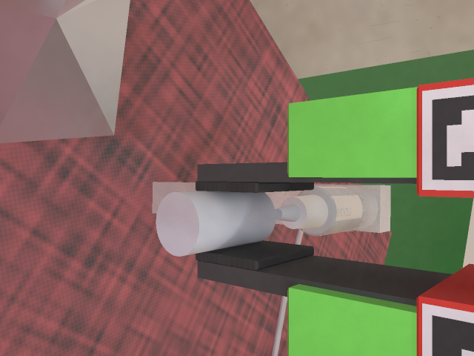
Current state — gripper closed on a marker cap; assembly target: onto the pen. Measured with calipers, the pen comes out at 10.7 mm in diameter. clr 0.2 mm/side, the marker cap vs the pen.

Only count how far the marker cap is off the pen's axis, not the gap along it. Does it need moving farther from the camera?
No.
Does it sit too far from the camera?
Yes.
